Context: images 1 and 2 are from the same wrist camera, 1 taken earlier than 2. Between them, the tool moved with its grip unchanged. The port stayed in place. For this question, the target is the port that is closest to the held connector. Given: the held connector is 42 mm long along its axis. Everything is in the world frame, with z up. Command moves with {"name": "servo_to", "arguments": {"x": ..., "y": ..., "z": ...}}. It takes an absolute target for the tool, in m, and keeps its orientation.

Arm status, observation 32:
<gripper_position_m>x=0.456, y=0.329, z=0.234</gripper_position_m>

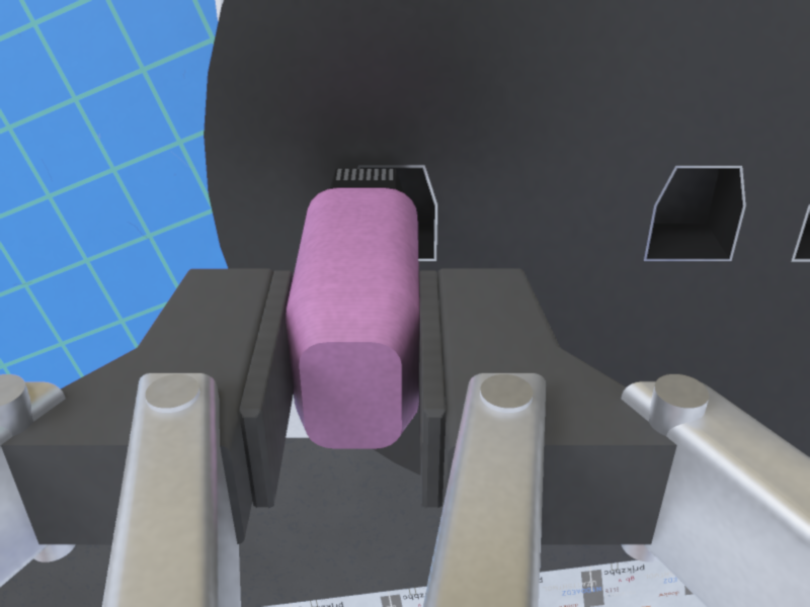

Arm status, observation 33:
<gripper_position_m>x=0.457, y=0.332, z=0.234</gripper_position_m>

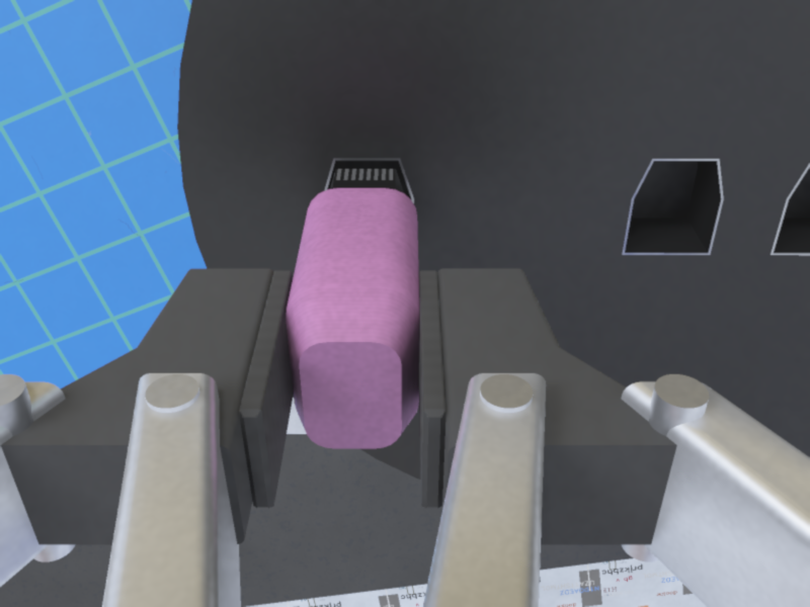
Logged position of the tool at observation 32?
x=0.456, y=0.329, z=0.234
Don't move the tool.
{"name": "servo_to", "arguments": {"x": 0.457, "y": 0.332, "z": 0.234}}
